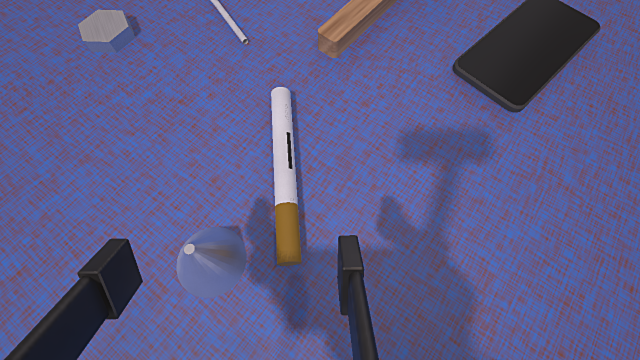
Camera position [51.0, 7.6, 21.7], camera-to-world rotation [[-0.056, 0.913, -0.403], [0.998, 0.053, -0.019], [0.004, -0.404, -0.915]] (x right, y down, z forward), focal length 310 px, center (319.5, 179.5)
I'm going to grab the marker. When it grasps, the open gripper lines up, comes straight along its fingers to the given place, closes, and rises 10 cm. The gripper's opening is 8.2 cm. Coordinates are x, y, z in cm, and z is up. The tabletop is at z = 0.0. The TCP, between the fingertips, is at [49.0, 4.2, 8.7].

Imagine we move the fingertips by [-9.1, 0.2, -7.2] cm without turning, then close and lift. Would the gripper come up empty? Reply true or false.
false
